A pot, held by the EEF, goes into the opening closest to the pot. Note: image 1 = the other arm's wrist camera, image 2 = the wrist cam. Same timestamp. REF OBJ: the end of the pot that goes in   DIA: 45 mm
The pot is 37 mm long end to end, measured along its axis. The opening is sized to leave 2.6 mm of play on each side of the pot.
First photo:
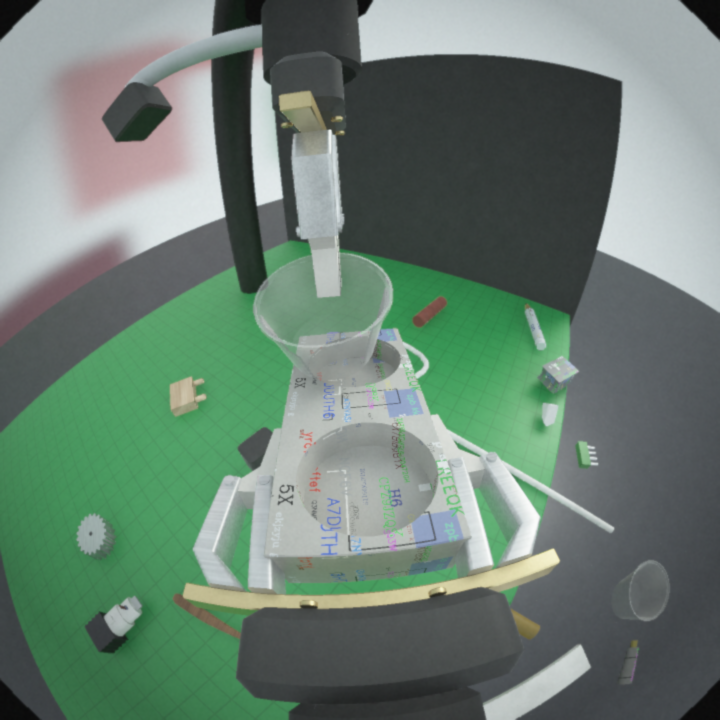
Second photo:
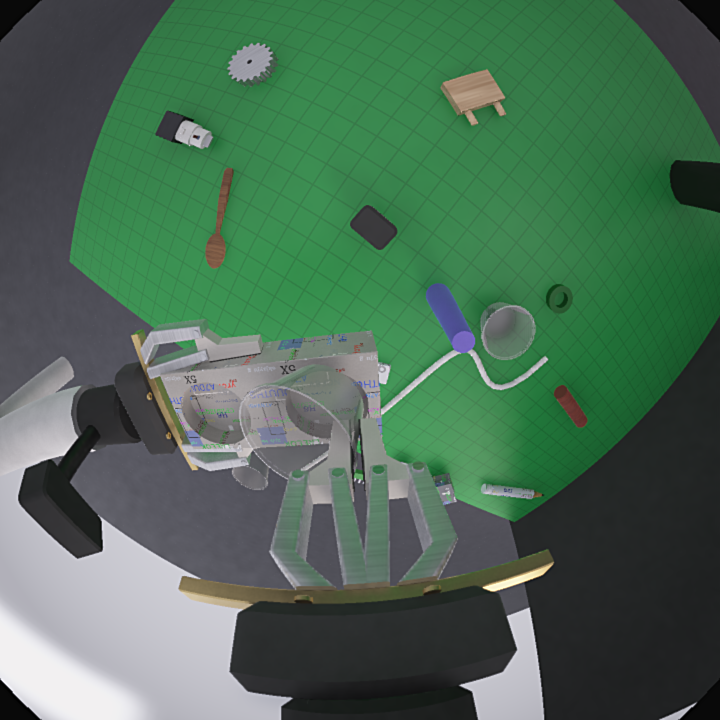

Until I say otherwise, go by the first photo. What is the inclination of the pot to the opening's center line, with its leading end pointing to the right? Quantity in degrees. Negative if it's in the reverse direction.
+2
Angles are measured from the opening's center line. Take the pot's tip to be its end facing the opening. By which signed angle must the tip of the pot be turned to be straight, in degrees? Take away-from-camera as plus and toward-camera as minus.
-22°
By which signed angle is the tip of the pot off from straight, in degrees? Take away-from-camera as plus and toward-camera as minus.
+22°
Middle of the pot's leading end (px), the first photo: [331, 344]
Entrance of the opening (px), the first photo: [354, 358]
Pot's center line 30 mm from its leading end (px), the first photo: [323, 302]
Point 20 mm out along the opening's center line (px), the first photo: [351, 325]
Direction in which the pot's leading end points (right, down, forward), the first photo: [0.05, 0.58, 0.81]
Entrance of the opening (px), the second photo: [326, 407]
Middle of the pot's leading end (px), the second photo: [324, 401]
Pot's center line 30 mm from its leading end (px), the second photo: [299, 434]
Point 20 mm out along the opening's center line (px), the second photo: [325, 428]
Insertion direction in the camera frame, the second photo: [-0.06, -0.45, 0.89]
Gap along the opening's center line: 9.7 mm
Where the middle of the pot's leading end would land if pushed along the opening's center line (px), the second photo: [325, 391]
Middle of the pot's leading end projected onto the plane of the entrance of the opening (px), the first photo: [333, 359]
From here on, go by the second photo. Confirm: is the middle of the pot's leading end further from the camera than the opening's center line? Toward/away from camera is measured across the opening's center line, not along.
No
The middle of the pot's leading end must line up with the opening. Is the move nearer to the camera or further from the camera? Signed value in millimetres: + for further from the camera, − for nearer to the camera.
+11.3
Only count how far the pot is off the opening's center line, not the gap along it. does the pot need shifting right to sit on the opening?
yes
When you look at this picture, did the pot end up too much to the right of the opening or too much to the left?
left
